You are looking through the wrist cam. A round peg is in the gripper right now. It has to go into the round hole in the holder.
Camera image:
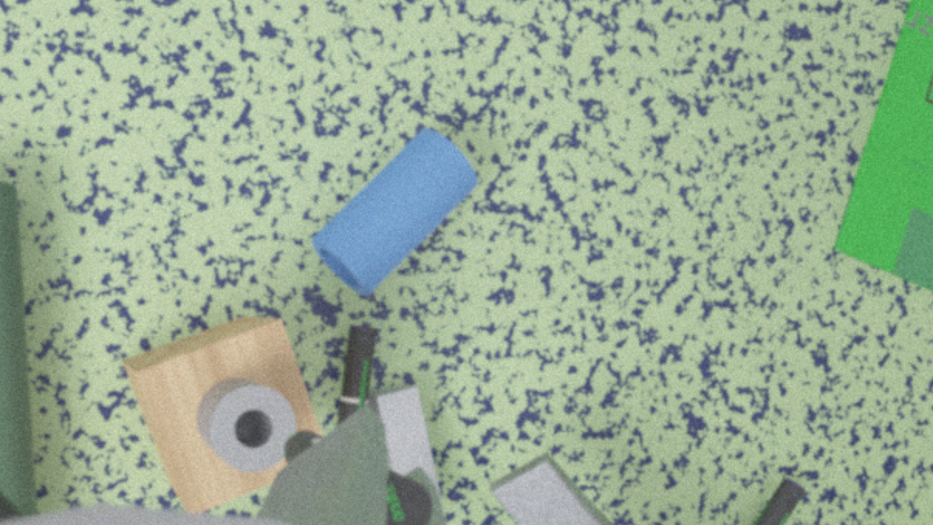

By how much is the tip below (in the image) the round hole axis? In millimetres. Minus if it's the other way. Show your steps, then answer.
Tip at x=304, y=451, round hole at x=253, y=428
Gap along the axis ≈ 29.1 mm
Pushed straight in, it lands at x=275, y=433
Its miss has a component of 5.3 px toward the bottom of the picture
Scale that way ≈ 4.59 px/mm
Offset = 5.3 / 4.59 = 1.2 mm
So: +1.2

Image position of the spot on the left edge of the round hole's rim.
x=234, y=429

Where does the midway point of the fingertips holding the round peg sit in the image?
x=356, y=480

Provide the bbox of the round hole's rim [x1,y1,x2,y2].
[234, 409, 272, 448]

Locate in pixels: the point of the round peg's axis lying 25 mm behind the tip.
x=337, y=470

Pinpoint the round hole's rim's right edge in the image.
x=272, y=428

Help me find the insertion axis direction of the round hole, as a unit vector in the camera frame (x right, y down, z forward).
[-0.27, -0.06, 0.96]

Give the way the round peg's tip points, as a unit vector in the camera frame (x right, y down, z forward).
[-0.28, -0.06, 0.96]

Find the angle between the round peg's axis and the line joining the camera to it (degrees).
15

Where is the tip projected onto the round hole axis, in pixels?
x=280, y=446
